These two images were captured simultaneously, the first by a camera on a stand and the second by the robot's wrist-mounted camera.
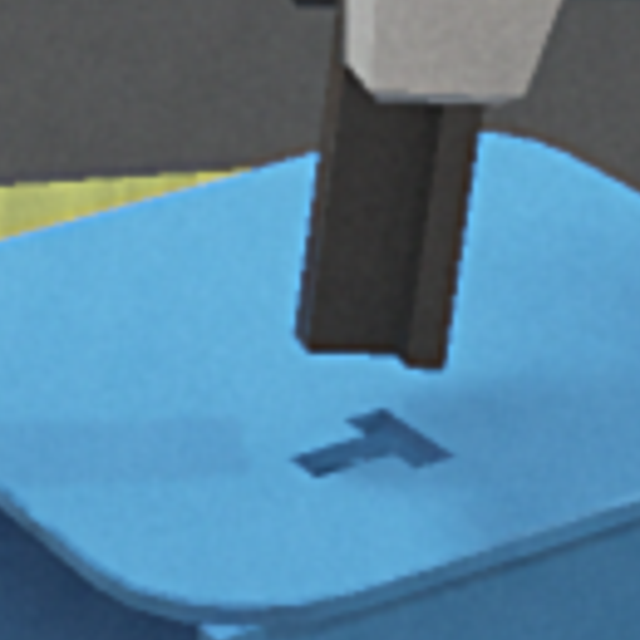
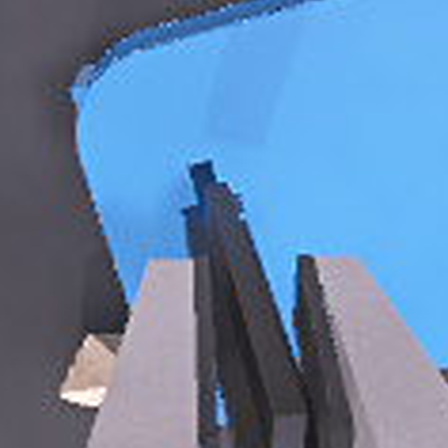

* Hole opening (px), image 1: [360, 449]
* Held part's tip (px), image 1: [362, 348]
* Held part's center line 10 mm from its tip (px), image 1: [379, 227]
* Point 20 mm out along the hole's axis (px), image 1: [350, 219]
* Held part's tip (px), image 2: [215, 210]
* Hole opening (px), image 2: [207, 191]
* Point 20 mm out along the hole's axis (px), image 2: [214, 229]
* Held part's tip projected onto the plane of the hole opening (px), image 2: [212, 195]
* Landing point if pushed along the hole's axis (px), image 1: [366, 443]
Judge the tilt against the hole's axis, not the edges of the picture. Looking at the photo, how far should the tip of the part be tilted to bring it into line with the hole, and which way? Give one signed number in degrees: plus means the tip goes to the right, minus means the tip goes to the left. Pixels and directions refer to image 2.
3°
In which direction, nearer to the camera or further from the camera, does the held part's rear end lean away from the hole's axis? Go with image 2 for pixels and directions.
Further
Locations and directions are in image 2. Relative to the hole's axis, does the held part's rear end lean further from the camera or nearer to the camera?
Further
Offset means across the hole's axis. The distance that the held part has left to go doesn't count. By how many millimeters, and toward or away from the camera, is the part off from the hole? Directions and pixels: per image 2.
0.9 mm away from the camera.
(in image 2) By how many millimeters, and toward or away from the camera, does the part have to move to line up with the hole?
0.9 mm toward the camera.
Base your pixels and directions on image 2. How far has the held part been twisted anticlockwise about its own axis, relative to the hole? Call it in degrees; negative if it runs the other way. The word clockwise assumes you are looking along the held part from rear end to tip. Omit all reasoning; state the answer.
-15
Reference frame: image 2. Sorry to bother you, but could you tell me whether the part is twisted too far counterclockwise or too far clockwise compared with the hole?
Clockwise
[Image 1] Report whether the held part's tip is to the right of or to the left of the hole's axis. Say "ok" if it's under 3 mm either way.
ok
